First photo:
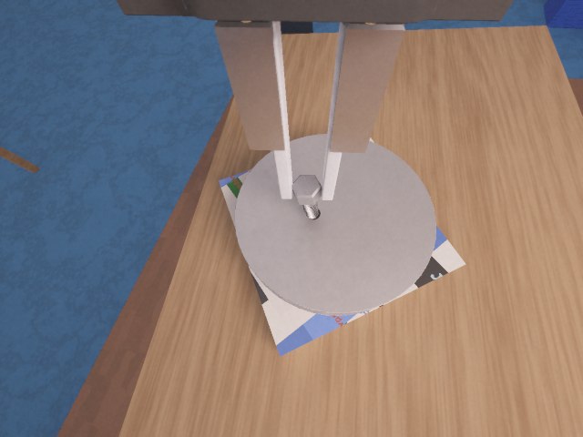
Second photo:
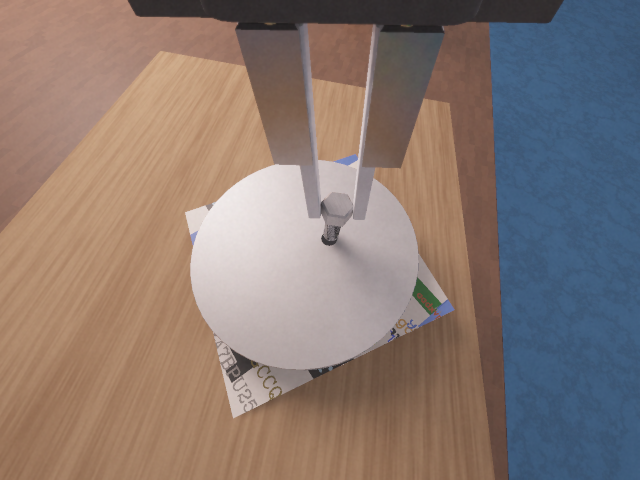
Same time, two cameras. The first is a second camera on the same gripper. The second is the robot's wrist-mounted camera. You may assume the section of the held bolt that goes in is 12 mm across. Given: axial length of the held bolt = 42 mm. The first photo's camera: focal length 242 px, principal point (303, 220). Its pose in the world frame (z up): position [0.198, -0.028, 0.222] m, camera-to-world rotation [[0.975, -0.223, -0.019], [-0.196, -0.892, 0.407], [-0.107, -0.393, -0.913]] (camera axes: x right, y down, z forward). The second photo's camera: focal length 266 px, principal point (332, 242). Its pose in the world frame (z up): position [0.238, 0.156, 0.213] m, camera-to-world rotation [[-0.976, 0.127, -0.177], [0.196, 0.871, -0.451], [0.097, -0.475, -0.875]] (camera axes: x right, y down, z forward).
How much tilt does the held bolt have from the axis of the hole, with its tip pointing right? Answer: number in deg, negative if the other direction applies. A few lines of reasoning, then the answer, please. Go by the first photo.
Tip at (311, 212)
30 mm back along its center line: (307, 194)
If it were straight, that would be at (312, 193)
The difference has a component of 5.1 px left
At about 1.37 px/mm, that's 5.1 / 1.37 = 3.7 mm
Its back end leans asin(3.7 / 30) = 7° that way, so its tip points right
Answer: 7

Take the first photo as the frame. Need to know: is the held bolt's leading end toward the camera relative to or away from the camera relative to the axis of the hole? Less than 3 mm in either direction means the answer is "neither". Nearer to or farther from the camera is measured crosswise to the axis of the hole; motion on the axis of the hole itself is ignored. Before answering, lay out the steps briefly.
The first photo: tip at (311, 212), hole at (313, 213)
The second photo: tip at (330, 234), hole at (329, 238)
Let g be the gap along the axis, d the offset away from the first photo's camera, and s the offset to the right in the first photo
s ≈ -1.1 mm
In the first photo it looks 0.2 mm out along the axis: 0.46 g + 0.89 d + 0.01 s = 0.2
In the second photo it looks 3.0 mm out along the axis: 0.45 g - 0.89 d + 0.1 s = 3.0
Solving: g = 3.6 mm, d = -1.6 mm
Answer: neither

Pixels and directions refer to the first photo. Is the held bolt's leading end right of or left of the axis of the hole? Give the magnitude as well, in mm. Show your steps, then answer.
Tip at (311, 212), hole at (313, 213)
Gap along the axis ≈ 3.5 mm
Pushed straight in, it lands at (311, 214)
Its miss has a component of 1.3 px left
Scale that way ≈ 1.17 px/mm
Offset = 1.3 / 1.17 = 1.1 mm
Answer: Left, 1.1 mm

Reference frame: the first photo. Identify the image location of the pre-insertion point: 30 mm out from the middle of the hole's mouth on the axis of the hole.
(314, 194)

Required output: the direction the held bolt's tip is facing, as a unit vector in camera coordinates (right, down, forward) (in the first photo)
[0.13, 0.43, 0.89]

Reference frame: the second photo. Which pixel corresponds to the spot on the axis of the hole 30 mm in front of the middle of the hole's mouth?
(328, 218)

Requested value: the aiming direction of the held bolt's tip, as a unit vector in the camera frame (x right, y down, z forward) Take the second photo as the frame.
[-0.12, 0.43, 0.89]

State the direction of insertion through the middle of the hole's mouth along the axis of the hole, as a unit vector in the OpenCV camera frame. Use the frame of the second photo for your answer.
[0.01, 0.44, 0.90]

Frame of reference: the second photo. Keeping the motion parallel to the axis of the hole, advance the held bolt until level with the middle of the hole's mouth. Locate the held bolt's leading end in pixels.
(330, 236)

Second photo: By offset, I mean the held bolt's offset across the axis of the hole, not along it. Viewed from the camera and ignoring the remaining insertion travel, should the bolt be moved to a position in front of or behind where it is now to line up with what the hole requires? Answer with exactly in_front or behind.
in_front

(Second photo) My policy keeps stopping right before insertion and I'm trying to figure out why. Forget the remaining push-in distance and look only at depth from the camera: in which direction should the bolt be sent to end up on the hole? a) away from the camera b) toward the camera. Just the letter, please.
b
